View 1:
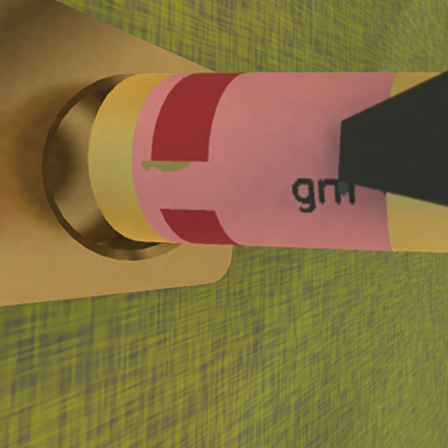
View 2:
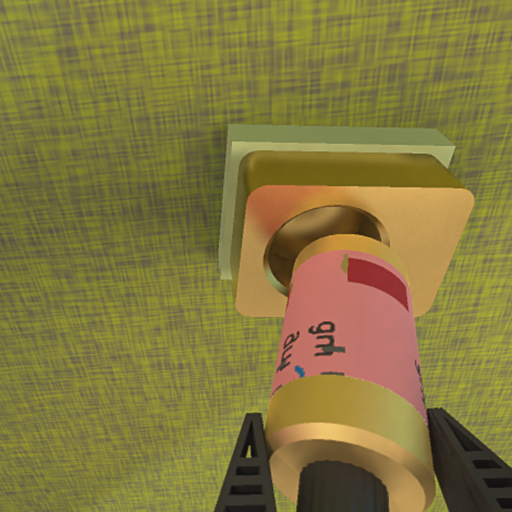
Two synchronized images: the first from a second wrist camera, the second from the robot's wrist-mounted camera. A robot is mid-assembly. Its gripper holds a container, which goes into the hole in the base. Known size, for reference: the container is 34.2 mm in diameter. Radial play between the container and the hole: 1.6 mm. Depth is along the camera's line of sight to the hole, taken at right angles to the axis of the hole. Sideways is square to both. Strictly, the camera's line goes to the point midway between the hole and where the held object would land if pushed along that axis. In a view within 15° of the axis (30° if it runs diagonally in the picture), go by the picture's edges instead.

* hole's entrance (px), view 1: x=148, y=166
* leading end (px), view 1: x=146, y=157
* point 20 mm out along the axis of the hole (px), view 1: x=214, y=165
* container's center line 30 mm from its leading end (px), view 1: x=287, y=159
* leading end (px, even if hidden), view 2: x=348, y=274
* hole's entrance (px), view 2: x=325, y=257
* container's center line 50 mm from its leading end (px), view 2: x=344, y=417
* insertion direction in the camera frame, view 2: [-0.02, -0.53, 0.85]
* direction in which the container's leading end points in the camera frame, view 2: [0.29, -0.51, 0.81]
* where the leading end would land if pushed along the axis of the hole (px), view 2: x=342, y=260
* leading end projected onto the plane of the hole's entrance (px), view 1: x=124, y=158
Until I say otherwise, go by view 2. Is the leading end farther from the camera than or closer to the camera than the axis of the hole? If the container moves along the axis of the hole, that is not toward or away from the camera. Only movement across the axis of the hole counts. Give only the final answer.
farther
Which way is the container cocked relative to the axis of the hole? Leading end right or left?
right
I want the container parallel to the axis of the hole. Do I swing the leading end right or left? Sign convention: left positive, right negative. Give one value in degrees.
16
